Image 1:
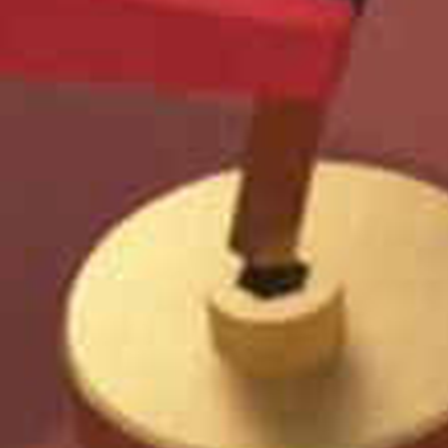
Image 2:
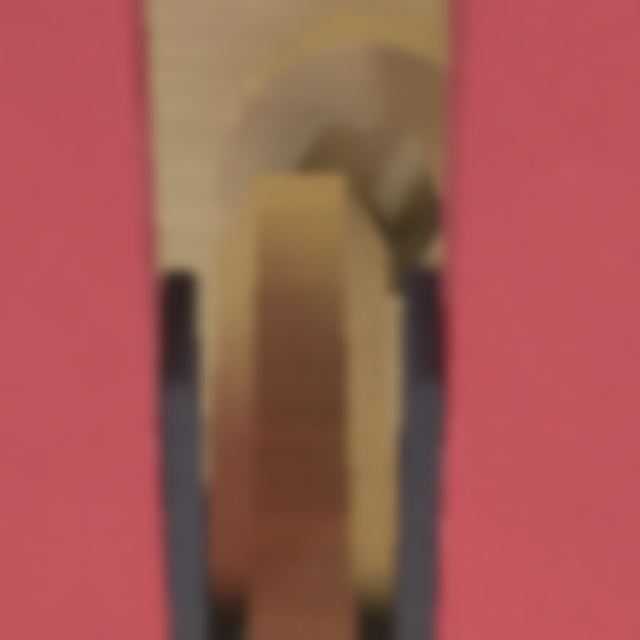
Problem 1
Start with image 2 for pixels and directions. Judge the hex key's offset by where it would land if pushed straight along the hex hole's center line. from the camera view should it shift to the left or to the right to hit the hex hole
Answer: to the right
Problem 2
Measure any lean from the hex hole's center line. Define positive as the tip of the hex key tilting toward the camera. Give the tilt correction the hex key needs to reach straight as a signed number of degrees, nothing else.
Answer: -12
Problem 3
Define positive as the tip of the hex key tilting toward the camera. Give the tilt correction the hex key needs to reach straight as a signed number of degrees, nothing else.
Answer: -12
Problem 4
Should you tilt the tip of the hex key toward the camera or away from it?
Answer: away
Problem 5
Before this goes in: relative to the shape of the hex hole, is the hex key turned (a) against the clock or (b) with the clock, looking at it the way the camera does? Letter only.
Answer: a
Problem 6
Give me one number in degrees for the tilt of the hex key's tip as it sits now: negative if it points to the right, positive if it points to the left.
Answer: +7°
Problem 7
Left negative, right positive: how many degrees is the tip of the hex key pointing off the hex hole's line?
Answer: -7°
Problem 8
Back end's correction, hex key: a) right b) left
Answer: b
